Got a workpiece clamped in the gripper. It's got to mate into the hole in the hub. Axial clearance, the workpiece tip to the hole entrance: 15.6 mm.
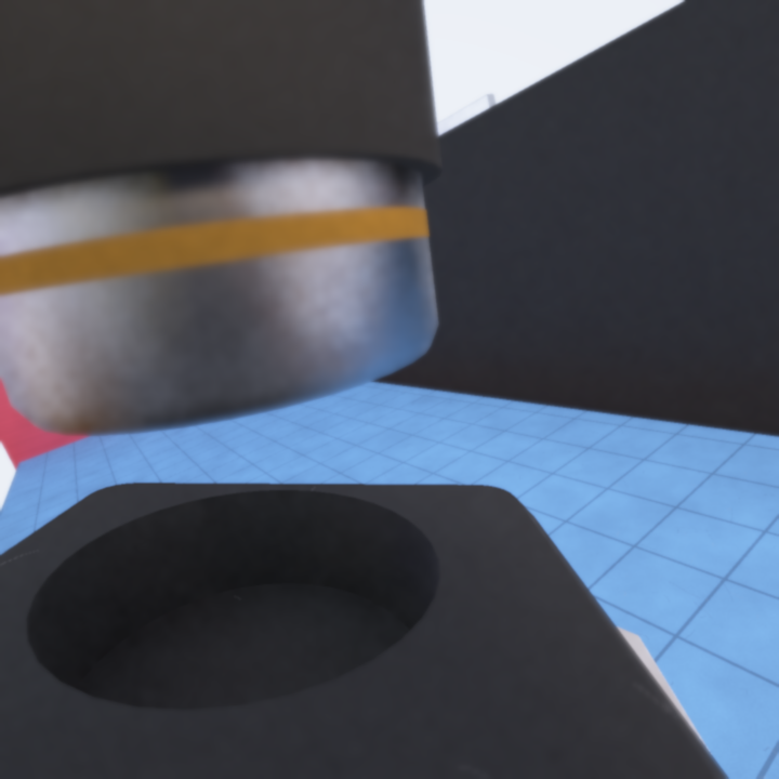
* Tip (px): (249, 366)
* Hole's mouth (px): (254, 559)
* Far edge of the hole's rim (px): (252, 491)
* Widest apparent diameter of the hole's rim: 417 px
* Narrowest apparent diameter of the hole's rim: 208 px
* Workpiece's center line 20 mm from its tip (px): (181, 64)
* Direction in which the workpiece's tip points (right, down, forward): [0.14, 0.95, 0.26]
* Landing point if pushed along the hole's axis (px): (255, 559)

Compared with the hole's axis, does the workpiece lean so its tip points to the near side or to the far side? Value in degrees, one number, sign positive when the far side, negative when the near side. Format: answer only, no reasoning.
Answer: 3

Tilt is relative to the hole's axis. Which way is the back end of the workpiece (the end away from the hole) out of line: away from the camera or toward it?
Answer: Toward it

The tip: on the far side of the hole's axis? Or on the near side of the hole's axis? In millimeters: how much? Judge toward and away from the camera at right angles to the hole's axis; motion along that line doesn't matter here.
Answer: 0 mm

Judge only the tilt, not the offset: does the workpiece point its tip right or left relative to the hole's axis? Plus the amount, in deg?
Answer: Right, 10 deg

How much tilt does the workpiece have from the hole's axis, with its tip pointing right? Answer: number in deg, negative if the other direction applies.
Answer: 10
